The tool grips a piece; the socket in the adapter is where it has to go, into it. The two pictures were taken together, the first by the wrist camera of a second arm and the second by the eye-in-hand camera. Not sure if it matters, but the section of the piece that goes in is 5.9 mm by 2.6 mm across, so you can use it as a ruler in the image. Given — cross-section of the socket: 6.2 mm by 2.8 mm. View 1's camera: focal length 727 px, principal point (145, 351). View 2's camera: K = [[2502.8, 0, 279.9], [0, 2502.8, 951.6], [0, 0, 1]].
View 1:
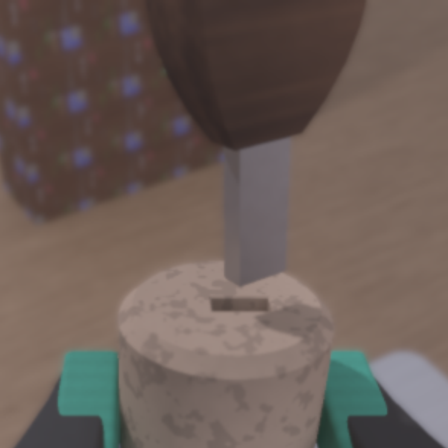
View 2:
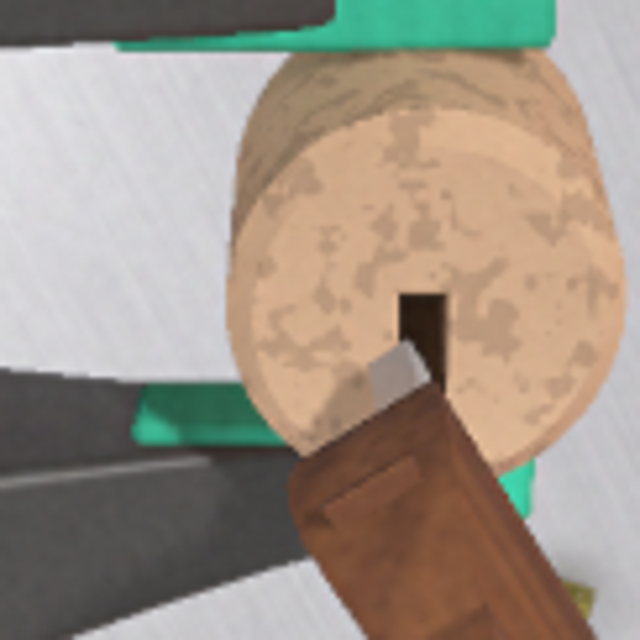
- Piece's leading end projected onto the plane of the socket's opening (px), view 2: (412, 365)
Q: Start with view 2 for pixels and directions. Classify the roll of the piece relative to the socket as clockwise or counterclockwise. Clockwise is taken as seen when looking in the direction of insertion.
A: Counterclockwise
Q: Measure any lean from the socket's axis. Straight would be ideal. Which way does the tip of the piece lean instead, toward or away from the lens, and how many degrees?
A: Away from the lens, 4°
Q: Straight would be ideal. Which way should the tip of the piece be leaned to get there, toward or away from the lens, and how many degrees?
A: Toward the lens, 4°
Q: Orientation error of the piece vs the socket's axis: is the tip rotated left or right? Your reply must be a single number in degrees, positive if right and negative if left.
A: -3
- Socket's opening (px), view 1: (240, 303)
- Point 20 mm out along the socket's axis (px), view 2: (436, 504)
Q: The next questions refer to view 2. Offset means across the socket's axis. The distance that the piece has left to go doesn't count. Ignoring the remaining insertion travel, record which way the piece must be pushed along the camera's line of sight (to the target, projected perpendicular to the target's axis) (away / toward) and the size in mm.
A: Toward, 1.1 mm
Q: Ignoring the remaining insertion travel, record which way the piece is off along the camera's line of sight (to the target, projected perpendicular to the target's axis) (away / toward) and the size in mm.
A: Away, 1.1 mm
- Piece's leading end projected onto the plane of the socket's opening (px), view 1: (252, 306)
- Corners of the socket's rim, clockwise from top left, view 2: (399, 294), (449, 294), (446, 396), (398, 397)
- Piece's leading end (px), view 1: (255, 275)
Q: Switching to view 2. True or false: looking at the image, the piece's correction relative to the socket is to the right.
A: True
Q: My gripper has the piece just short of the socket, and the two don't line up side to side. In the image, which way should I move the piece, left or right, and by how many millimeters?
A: Right, 0.7 mm
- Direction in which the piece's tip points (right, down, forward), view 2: [-0.03, -0.54, 0.84]
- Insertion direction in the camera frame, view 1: [0.00, 0.83, 0.56]
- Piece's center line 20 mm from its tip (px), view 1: (257, 68)
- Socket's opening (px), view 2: (423, 346)
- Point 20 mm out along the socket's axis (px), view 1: (257, 111)
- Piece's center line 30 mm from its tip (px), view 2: (465, 620)
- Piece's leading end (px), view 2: (414, 392)
